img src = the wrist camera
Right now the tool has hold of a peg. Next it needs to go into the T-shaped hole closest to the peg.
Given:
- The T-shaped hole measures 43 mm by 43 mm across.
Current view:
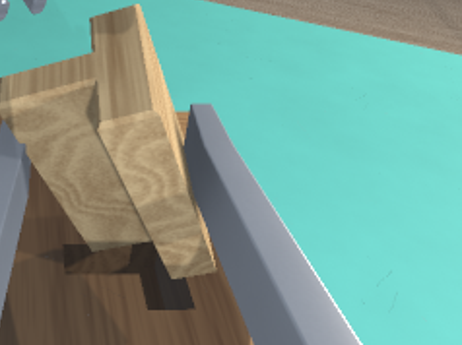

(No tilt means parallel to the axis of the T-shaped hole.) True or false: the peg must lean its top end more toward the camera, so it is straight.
False

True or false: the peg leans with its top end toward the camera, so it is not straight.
True

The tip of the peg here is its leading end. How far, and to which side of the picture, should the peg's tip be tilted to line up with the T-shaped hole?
19° to the left

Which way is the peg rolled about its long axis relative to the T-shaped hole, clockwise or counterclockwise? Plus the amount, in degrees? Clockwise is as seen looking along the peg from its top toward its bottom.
Clockwise, 5°

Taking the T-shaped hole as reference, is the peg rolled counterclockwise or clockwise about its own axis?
Clockwise

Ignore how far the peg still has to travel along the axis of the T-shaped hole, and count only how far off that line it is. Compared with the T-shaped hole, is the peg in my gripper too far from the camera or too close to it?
It's too far from the camera.

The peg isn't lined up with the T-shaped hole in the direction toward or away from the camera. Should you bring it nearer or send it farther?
Nearer

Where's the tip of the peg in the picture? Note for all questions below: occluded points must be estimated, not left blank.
(147, 227)

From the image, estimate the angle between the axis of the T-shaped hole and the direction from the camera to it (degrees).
42°

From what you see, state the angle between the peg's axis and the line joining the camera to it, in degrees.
31°

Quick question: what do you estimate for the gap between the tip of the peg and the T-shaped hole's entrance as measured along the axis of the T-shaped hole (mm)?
13.4 mm

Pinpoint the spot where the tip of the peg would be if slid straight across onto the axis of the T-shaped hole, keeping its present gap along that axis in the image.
(127, 232)

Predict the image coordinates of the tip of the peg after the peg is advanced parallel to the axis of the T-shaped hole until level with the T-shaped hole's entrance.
(141, 253)
